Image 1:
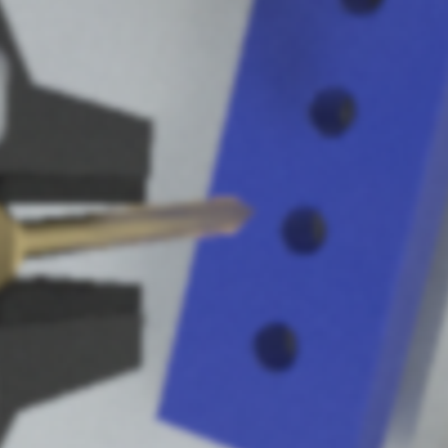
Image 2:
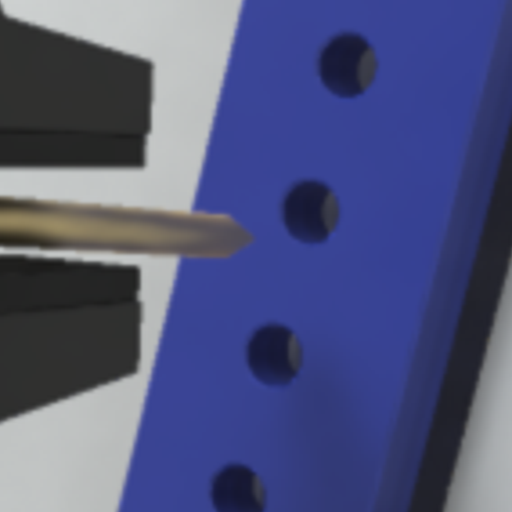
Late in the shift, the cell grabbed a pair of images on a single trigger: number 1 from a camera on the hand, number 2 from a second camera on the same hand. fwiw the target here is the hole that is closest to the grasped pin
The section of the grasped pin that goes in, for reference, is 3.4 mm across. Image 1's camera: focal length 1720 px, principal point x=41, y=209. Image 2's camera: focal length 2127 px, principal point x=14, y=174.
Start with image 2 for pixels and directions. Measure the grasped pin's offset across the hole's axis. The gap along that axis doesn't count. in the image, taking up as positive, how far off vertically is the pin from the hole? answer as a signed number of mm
-2.0 mm

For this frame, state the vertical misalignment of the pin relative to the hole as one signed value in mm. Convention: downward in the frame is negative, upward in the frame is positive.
-2.0 mm

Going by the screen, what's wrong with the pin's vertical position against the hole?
It's low

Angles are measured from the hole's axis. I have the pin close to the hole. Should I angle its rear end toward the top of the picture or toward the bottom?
Bottom
